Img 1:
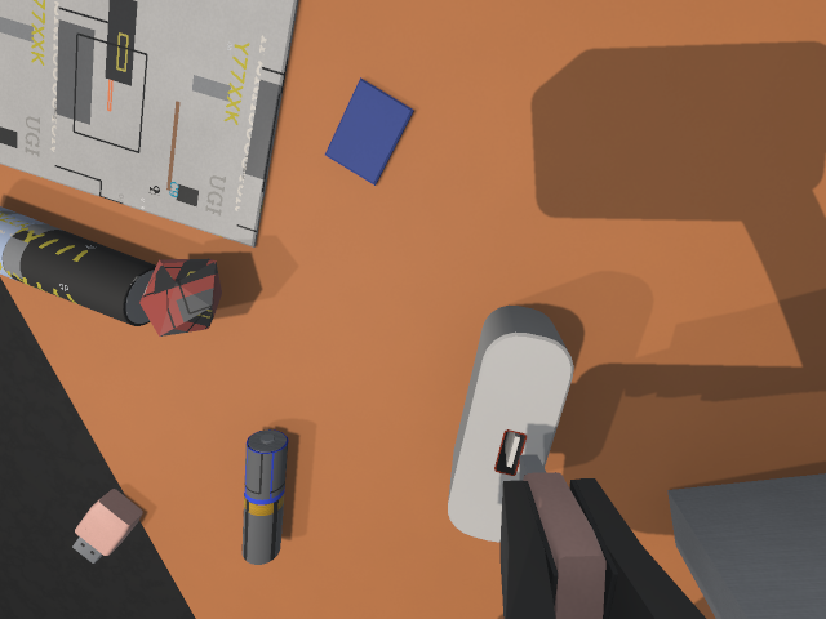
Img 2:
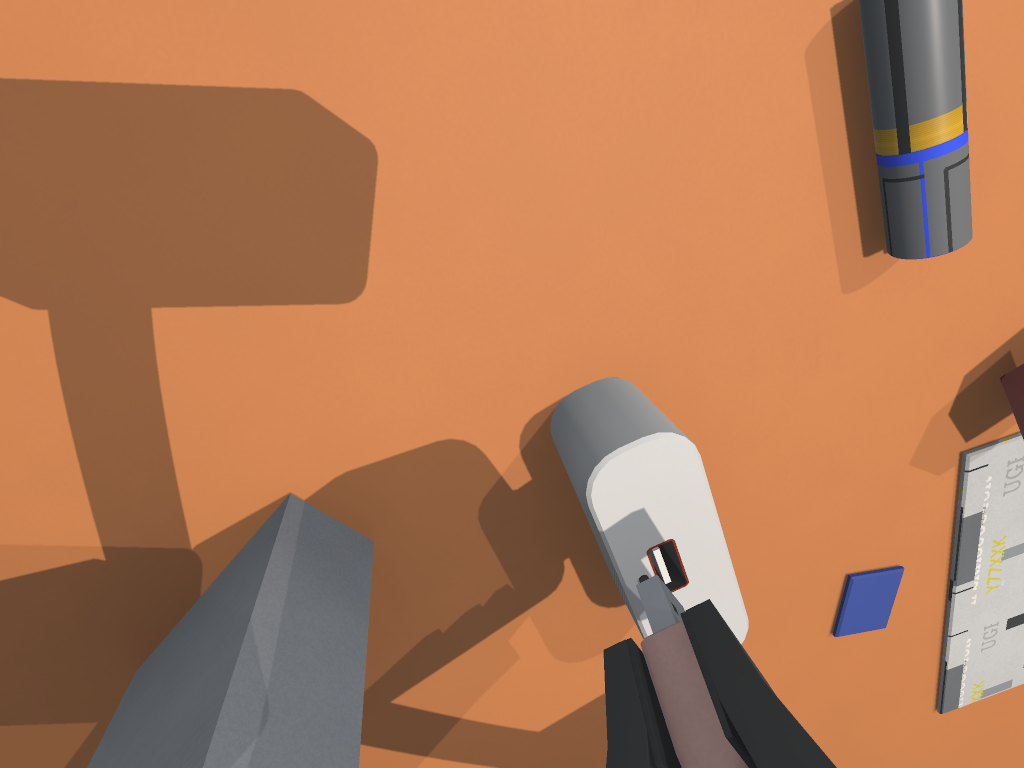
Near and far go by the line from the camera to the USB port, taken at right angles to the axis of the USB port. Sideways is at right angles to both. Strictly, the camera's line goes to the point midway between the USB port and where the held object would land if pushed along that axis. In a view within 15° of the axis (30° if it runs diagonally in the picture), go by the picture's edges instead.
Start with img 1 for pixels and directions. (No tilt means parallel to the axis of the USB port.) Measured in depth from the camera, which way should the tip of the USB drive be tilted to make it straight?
Toward the camera
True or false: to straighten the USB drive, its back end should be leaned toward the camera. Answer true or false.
false
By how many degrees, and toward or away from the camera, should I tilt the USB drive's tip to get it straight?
2 degrees, toward the camera.
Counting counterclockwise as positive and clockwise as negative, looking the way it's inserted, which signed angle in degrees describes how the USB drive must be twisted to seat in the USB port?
-13°
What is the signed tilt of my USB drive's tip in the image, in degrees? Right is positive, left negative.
-9°
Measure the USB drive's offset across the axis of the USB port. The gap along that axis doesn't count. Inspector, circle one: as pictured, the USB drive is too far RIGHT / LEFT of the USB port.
Right
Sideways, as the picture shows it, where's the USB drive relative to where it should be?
Too far right
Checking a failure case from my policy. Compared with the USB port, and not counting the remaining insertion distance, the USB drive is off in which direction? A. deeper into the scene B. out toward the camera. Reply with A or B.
A
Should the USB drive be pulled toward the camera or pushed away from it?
pulled
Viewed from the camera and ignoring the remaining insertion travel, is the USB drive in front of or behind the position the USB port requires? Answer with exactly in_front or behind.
behind
